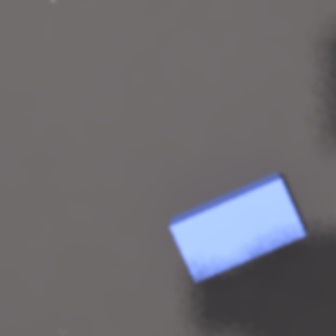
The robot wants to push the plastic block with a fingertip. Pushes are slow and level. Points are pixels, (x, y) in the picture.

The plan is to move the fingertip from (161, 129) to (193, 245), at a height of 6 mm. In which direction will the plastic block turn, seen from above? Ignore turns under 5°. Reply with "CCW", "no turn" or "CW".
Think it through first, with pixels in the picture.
In the picture, it goes mostly down.
The center of mass is at (237, 226).
The push's line passes left of the center of mass.
Pushing down, left of the center of mass, turns it counterclockwise.
Answer: CCW
